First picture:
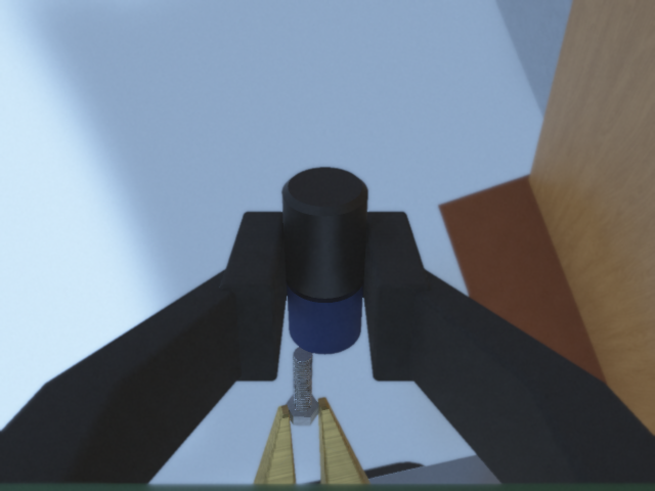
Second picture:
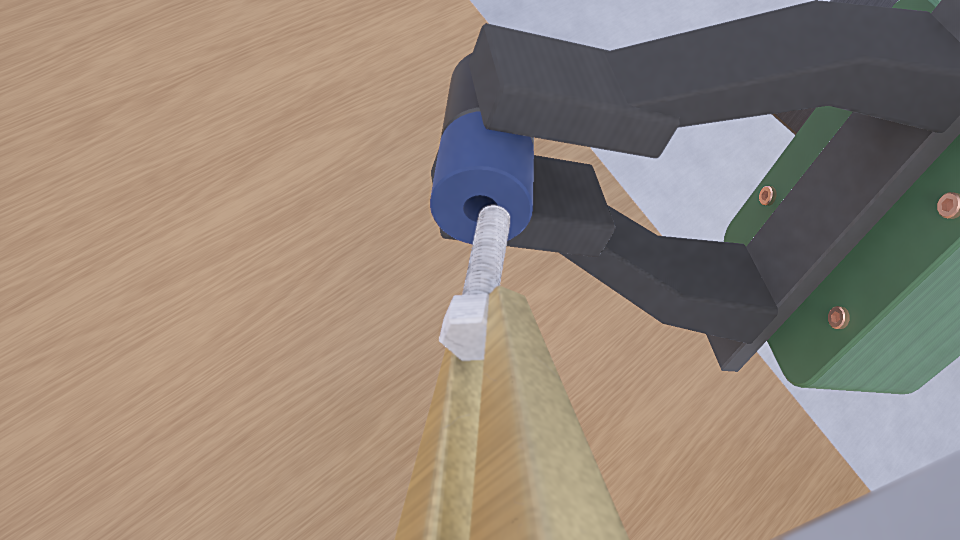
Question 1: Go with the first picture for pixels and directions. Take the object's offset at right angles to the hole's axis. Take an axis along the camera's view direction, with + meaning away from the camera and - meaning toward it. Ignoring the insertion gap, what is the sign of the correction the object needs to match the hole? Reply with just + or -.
+
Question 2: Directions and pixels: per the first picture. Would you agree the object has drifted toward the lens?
Yes
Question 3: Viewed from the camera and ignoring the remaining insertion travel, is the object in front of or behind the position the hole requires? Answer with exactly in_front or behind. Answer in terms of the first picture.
in_front
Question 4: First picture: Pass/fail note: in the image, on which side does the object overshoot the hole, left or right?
Left
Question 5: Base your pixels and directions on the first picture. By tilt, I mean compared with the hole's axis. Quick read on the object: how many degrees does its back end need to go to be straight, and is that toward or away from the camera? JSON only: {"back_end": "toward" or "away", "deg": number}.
{"back_end": "toward", "deg": 5}
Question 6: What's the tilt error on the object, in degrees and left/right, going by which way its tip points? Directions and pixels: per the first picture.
2° right
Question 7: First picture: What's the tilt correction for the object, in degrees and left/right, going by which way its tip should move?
2° left
